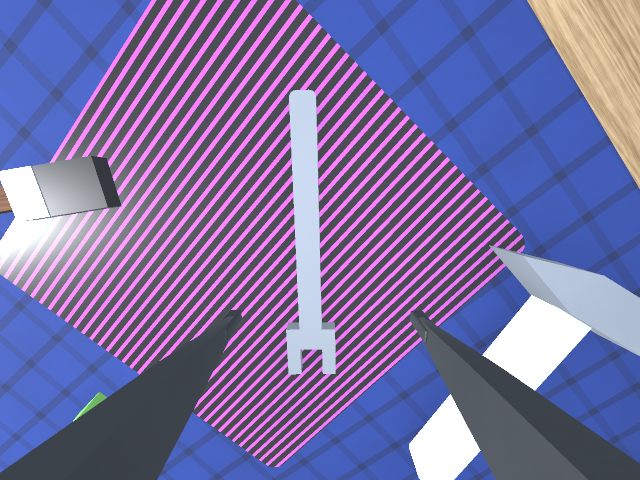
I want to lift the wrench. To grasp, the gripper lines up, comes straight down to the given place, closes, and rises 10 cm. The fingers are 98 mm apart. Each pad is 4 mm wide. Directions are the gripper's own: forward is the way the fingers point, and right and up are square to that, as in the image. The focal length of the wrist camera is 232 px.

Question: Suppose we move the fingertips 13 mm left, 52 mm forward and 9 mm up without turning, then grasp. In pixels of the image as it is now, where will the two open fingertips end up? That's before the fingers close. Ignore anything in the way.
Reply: [247, 271] and [370, 271]

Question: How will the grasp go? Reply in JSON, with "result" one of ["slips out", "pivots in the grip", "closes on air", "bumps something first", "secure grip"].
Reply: {"result": "secure grip"}

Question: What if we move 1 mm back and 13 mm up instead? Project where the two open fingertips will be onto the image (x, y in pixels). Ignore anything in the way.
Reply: [239, 294] and [412, 295]

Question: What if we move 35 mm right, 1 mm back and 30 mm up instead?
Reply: [300, 266] and [480, 267]

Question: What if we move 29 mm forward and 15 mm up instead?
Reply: [255, 273] and [396, 273]

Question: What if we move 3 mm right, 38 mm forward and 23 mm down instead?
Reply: [265, 317] and [393, 317]

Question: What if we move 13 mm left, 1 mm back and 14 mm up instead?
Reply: [217, 293] and [388, 294]

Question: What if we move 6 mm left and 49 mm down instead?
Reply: [238, 386] and [395, 388]

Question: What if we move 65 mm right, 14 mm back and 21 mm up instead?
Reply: [356, 292] and [555, 292]

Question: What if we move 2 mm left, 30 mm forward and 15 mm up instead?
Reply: [253, 273] and [393, 273]
